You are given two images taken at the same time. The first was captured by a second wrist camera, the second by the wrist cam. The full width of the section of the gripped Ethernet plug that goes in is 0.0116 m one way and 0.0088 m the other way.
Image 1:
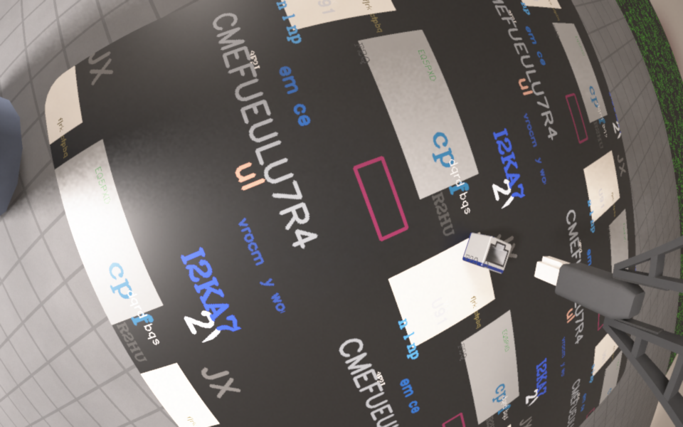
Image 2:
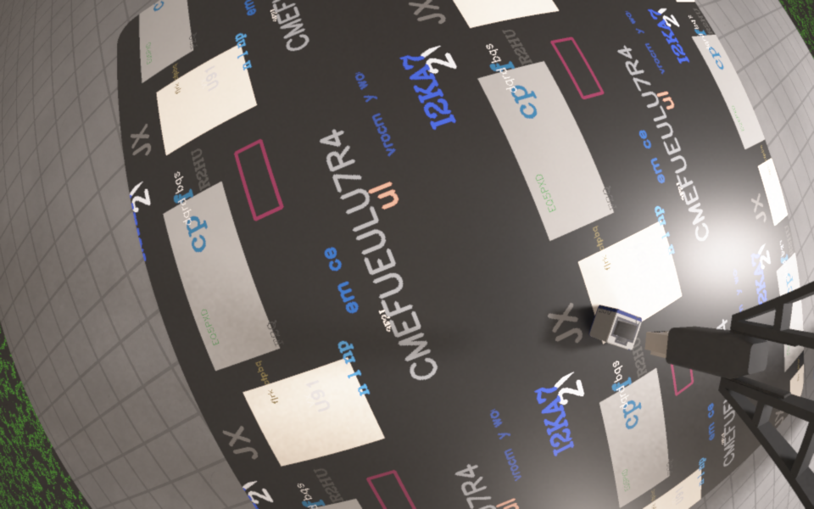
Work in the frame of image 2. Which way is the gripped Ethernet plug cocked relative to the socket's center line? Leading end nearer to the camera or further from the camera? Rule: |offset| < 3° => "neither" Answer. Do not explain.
neither

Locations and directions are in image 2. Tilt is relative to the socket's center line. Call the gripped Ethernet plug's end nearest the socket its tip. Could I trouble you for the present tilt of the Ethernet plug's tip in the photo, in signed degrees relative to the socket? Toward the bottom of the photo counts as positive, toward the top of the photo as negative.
+4.2°

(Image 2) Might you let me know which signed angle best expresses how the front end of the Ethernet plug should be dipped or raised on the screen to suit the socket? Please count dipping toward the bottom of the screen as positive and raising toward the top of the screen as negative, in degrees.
-4.2°

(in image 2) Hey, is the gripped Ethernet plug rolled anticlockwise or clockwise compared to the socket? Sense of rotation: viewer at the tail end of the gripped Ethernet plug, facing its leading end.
anticlockwise

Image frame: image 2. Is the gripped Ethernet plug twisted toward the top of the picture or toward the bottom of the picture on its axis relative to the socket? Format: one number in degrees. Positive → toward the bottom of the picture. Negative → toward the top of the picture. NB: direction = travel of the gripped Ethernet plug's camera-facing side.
16.2

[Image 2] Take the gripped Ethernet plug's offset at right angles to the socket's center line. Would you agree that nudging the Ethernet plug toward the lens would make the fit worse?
Yes

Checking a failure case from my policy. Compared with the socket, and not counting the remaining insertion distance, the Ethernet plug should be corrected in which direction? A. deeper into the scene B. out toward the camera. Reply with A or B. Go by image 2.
A
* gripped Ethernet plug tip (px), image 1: (543, 268)
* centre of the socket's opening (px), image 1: (497, 255)
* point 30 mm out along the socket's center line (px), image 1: (540, 267)
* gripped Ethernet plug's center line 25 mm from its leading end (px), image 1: (586, 284)
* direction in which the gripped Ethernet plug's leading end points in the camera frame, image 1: [-0.17, -0.12, 0.98]
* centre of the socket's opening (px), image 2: (625, 330)
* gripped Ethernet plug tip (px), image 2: (655, 339)
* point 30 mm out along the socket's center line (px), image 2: (665, 342)
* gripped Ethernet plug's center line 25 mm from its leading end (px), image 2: (701, 348)
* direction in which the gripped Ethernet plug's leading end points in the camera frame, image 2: [-0.04, 0.08, 1.00]
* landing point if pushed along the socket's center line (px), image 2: (618, 327)
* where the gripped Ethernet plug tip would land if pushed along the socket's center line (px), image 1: (503, 257)

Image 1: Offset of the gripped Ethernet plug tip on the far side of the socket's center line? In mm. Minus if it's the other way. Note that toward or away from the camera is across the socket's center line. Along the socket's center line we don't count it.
4.5

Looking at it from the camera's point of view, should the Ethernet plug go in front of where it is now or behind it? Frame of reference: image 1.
front

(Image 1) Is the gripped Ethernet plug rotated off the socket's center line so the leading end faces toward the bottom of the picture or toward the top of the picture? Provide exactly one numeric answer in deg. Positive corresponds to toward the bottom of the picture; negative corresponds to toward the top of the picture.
-4.2

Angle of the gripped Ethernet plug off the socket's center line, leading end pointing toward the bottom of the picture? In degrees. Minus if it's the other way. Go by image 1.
-4.2
